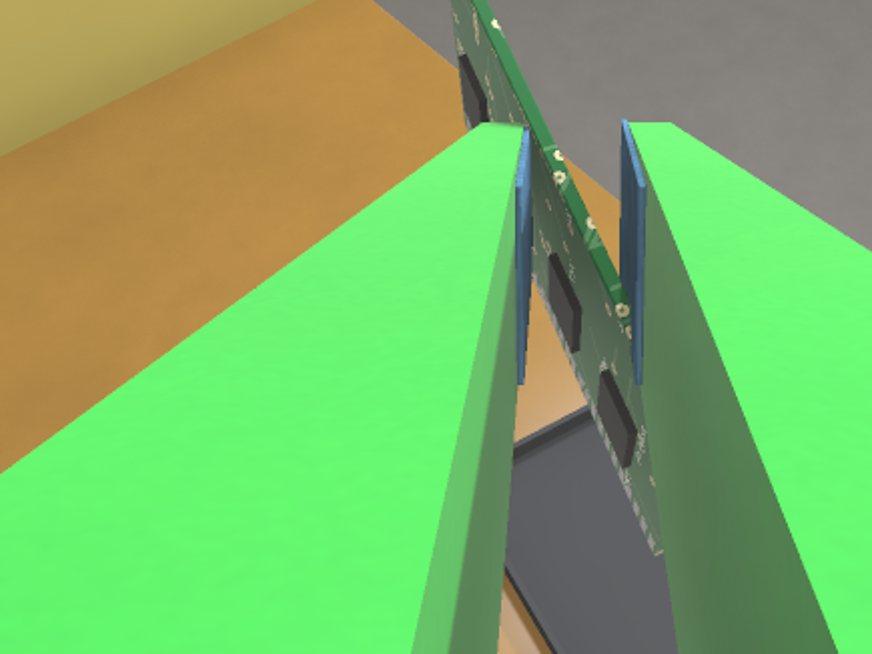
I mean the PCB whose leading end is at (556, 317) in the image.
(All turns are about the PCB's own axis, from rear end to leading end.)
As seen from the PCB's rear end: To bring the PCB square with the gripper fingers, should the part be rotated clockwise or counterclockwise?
Clockwise
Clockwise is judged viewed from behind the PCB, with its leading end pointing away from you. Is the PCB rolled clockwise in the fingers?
No
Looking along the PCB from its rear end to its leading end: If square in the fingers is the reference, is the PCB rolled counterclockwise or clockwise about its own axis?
Counterclockwise
